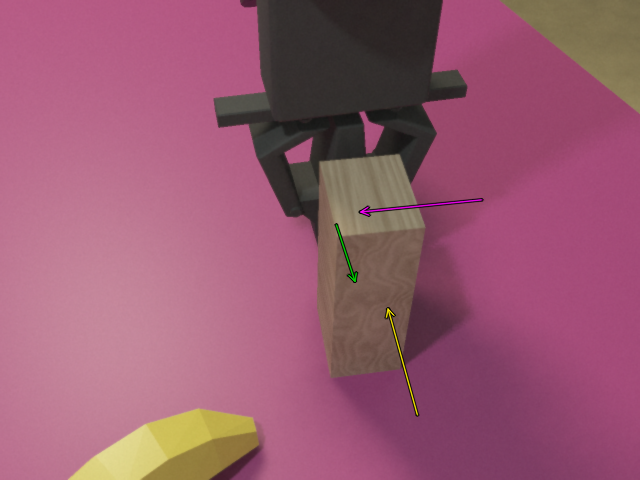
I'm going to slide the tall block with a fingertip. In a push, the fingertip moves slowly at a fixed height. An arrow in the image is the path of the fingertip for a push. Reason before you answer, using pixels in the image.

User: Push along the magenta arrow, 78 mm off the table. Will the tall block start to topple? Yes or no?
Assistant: Center of mass: (362, 273)
Path: (481, 199) to (360, 212)
The push is 78 mm up, and the edge of the base is 15 mm past the center of mass.
Tipping takes table friction over about 0.2, and most tables have more.
Answer: Yes
